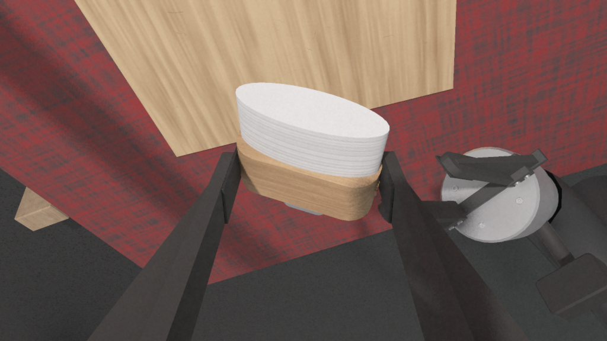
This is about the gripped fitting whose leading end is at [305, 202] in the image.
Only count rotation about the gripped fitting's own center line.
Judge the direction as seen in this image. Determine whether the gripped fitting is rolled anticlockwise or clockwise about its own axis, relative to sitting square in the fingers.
clockwise
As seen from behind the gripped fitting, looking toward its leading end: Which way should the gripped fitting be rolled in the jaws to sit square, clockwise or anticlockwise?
anticlockwise
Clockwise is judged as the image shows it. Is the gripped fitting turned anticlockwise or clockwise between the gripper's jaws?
clockwise
